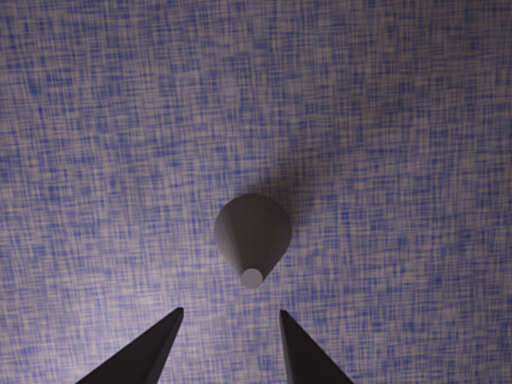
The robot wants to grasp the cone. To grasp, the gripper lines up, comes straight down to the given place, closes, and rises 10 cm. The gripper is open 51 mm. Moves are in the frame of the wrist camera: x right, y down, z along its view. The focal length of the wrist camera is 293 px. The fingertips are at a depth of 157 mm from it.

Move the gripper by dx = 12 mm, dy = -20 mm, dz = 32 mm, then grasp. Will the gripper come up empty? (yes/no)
no

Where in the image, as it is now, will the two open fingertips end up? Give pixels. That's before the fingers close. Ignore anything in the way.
(214, 260) and (294, 263)

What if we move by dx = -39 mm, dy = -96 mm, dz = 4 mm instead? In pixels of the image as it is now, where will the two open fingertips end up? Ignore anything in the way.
(114, 133) and (207, 136)

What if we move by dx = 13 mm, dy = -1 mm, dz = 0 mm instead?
(208, 309) and (303, 312)

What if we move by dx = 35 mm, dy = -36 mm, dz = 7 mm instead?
(250, 242) and (340, 244)

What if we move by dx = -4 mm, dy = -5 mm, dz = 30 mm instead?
(189, 284) and (269, 286)
